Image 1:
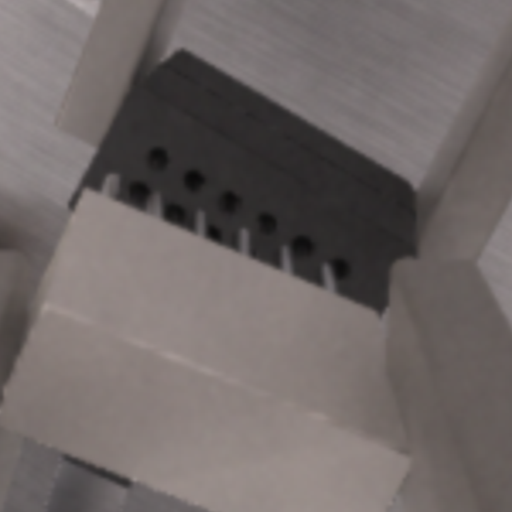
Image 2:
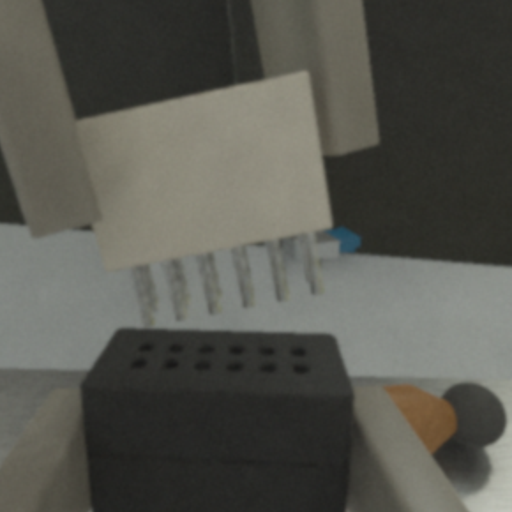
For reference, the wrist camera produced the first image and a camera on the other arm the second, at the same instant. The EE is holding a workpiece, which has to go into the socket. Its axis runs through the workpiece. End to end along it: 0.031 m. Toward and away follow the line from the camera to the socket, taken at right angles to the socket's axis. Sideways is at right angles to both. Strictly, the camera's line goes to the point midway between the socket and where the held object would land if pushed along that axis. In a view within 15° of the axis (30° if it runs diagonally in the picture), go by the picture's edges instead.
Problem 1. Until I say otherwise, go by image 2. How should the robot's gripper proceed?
Swing the workpiece's back end 12° to the right, pivoting on its leading end. Twist it 4° clockwise, as seen from its back end. Shift the workpiece 2 mm to the left and 1 mm away from the viewer. Then guide it straight in.
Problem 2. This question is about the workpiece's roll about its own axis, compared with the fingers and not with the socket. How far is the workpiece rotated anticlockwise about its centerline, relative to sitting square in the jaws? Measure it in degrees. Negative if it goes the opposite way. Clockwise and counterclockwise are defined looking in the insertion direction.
-23
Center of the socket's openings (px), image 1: [237, 231]
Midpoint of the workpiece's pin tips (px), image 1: [210, 247]
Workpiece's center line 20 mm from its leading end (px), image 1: [207, 358]
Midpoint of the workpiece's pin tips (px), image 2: [232, 301]
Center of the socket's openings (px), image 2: [219, 357]
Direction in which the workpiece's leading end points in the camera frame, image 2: [0.20, 0.95, 0.25]
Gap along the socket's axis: 10 mm
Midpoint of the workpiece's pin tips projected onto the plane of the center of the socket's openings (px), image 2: [232, 361]
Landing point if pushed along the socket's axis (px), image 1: [227, 213]
